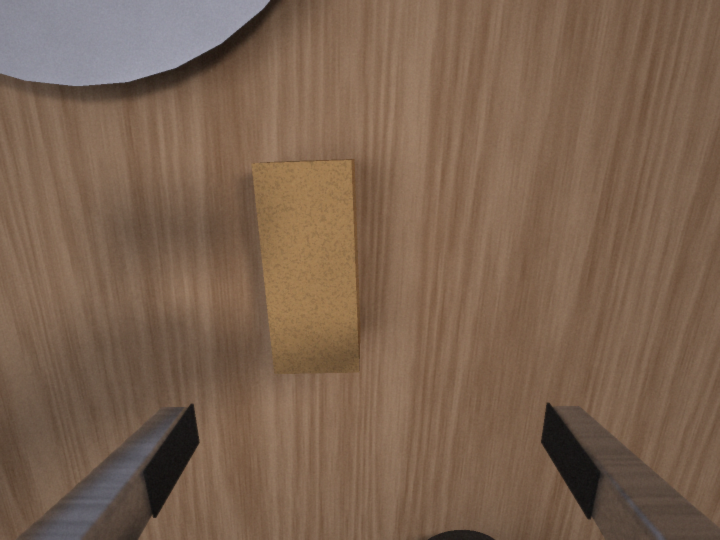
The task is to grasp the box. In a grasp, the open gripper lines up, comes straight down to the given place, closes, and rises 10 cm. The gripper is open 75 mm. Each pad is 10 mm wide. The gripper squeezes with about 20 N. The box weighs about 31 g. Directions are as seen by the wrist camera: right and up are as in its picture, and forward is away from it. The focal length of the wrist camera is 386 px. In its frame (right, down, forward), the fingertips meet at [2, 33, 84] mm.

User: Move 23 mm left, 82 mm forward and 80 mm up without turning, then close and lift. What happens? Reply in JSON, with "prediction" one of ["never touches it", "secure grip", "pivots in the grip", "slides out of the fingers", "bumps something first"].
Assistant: {"prediction": "secure grip"}

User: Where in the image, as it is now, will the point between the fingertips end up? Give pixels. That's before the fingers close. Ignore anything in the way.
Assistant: [311, 160]

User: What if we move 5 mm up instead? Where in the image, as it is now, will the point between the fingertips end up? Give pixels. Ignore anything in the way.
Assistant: [368, 400]

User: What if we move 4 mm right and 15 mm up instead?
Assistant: [385, 355]

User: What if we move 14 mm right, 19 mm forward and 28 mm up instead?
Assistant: [421, 288]
